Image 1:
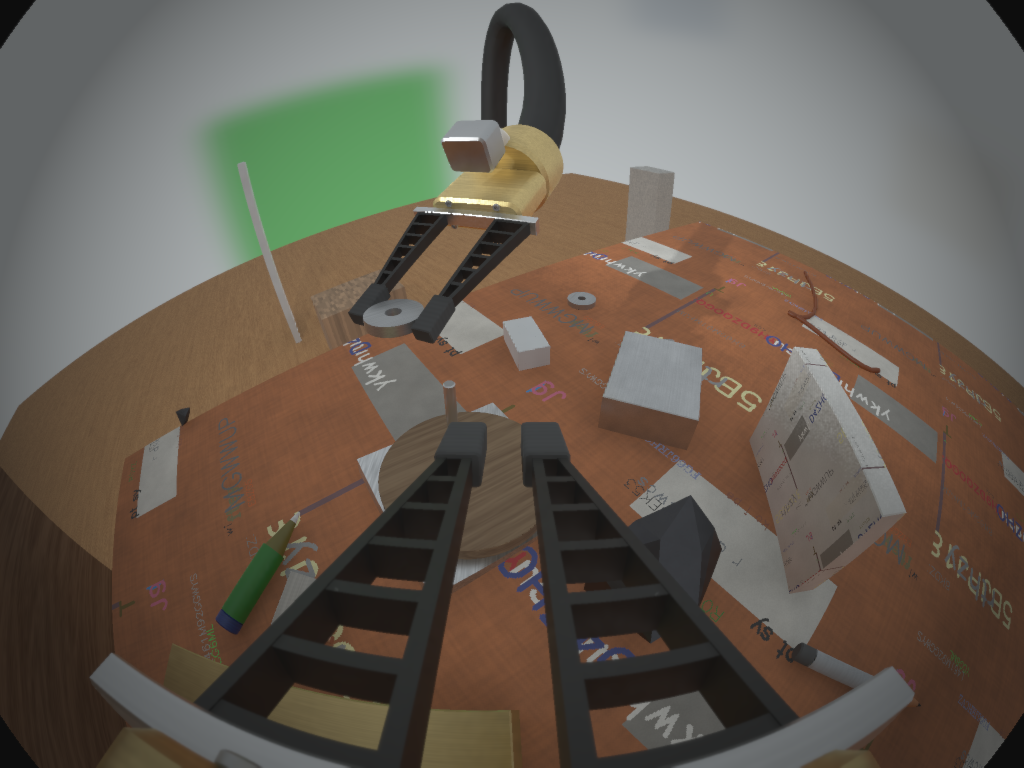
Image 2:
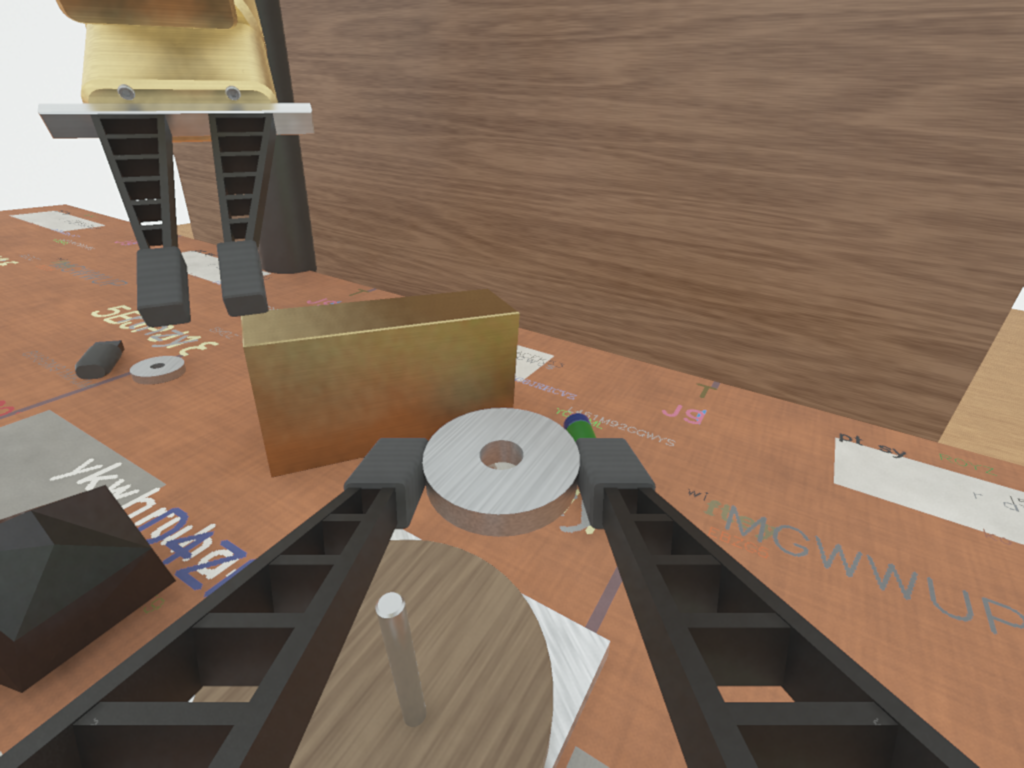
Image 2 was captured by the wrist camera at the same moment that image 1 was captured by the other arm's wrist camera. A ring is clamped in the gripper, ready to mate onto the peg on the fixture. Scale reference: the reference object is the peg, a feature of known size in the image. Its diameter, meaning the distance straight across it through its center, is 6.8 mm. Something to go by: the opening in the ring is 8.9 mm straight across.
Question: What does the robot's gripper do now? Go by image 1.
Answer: Move the ring 25 mm right and 11 mm towards the camera. Then push it straight on.
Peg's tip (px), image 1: [449, 383]
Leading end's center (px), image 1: [394, 322]
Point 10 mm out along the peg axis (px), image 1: [447, 368]
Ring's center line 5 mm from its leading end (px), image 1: [393, 314]
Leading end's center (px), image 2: [501, 477]
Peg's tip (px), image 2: [389, 603]
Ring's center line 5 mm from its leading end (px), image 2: [501, 458]
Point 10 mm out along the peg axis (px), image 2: [383, 576]
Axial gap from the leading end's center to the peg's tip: 34 mm
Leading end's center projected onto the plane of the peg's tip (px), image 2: [503, 579]
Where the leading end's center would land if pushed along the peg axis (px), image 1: [402, 377]
